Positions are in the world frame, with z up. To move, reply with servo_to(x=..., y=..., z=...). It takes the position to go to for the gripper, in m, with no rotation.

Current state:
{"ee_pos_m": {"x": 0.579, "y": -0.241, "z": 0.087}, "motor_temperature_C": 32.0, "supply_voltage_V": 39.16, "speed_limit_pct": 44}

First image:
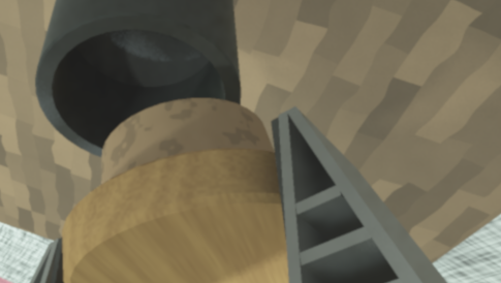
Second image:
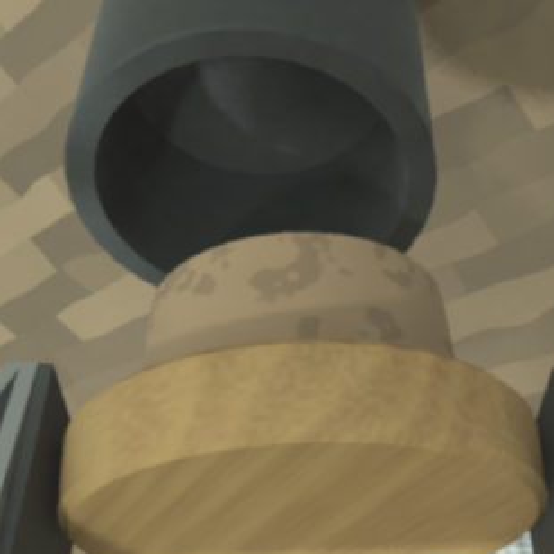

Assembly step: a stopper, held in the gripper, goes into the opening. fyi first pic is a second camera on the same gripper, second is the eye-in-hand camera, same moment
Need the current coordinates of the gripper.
{"x": 0.579, "y": -0.241, "z": 0.087}
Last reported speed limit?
44%
